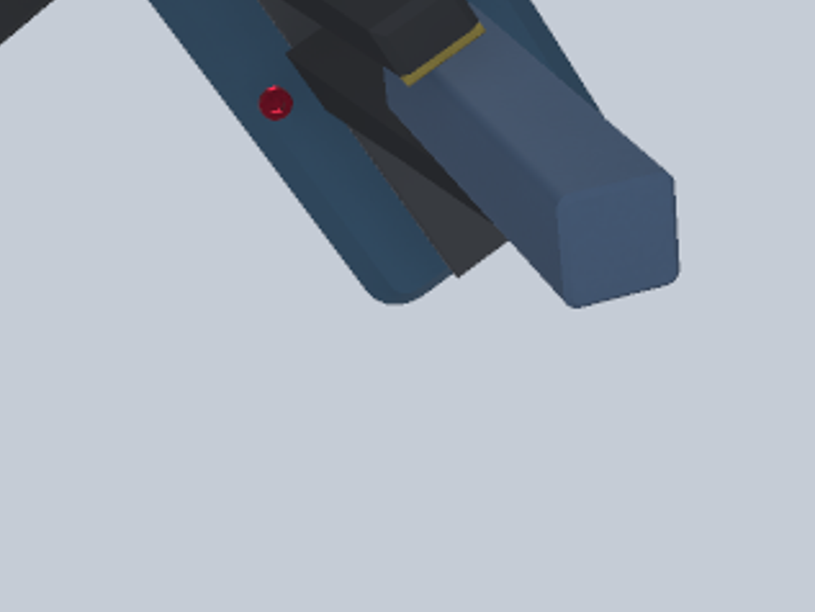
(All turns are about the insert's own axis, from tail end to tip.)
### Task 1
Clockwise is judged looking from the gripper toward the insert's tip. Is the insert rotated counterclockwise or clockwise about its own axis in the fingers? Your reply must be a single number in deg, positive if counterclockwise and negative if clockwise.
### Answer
26.0
